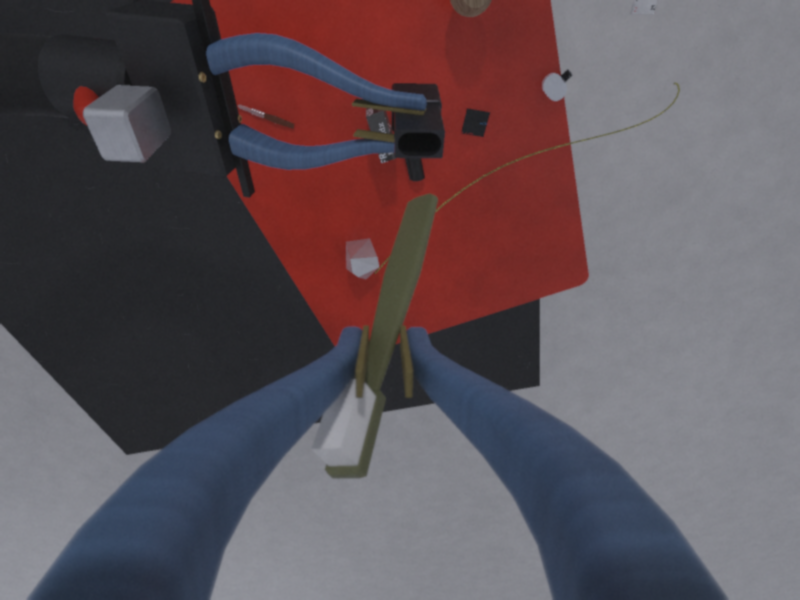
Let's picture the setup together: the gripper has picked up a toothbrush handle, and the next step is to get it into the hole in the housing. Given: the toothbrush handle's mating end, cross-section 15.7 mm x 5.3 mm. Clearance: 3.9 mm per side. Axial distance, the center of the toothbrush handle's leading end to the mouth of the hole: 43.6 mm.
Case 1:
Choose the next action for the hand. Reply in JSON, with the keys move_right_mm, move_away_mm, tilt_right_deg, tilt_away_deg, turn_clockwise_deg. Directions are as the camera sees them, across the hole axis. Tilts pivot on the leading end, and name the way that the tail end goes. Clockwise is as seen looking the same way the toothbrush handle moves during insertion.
{"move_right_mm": 1.0, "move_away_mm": -6.2, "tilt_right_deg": 12, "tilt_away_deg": 2, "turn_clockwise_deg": 26}
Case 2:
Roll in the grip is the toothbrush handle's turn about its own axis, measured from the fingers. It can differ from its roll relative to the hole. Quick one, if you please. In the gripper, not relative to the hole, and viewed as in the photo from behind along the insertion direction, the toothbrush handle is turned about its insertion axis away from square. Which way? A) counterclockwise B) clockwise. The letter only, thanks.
A
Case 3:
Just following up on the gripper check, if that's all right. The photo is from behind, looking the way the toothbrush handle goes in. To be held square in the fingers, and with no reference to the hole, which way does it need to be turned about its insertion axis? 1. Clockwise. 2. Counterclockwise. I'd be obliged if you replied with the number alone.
1
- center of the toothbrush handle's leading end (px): [423, 198]
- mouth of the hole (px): [419, 144]
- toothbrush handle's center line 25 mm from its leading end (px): [415, 228]
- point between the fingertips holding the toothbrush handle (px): [384, 335]
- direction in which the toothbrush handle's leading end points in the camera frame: [0.19, -0.70, 0.69]
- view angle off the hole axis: 26°
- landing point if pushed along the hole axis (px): [418, 155]
